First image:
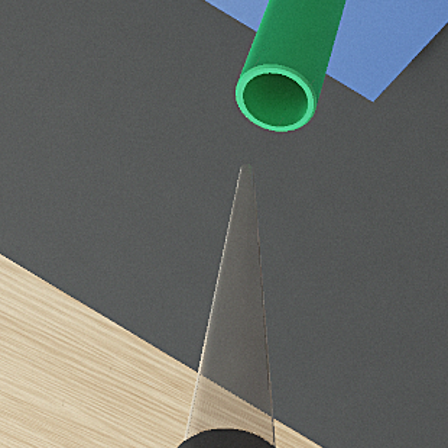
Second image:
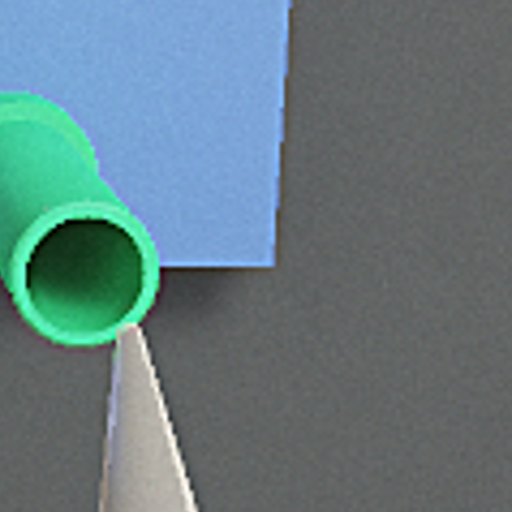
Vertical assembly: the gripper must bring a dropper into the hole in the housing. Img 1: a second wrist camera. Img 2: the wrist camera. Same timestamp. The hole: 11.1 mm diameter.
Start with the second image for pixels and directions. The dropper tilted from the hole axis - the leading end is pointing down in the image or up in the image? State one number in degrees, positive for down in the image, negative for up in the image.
-12
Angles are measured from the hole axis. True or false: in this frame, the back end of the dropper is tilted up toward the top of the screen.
False
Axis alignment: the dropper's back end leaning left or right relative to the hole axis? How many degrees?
Left, 6°
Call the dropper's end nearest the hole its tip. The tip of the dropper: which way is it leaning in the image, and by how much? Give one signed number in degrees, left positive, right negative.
-6°
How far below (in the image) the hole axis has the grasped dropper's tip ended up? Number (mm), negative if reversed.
1
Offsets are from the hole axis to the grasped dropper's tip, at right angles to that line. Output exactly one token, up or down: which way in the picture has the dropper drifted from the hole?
down
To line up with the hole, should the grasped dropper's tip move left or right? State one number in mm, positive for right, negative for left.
-1
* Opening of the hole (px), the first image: (275, 100)
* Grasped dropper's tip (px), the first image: (246, 169)
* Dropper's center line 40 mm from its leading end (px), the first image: (233, 384)
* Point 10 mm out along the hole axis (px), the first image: (261, 141)
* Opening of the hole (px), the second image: (85, 275)
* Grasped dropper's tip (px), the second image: (128, 332)
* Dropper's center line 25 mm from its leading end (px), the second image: (143, 480)
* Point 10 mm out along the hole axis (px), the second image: (102, 300)
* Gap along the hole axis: 18 mm
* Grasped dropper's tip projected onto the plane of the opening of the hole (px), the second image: (96, 285)
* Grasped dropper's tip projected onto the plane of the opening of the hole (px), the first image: (272, 94)
